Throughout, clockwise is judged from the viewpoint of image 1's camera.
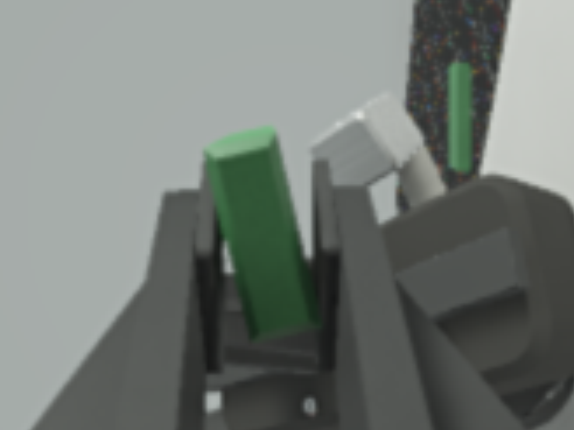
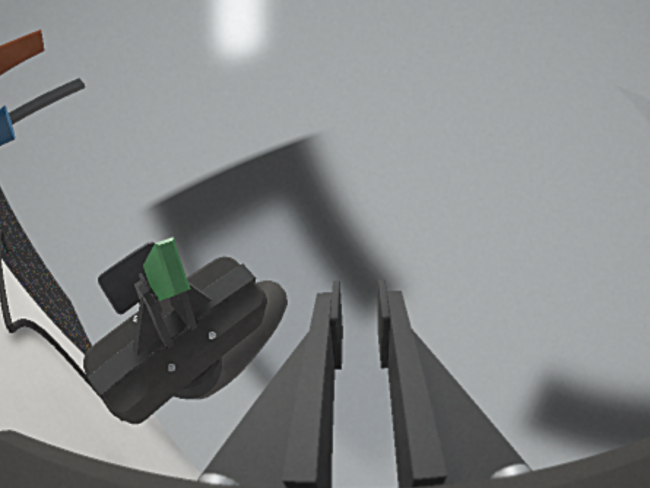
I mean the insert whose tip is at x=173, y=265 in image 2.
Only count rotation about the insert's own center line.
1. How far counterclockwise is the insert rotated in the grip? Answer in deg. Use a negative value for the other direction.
12
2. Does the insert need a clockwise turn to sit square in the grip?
Yes
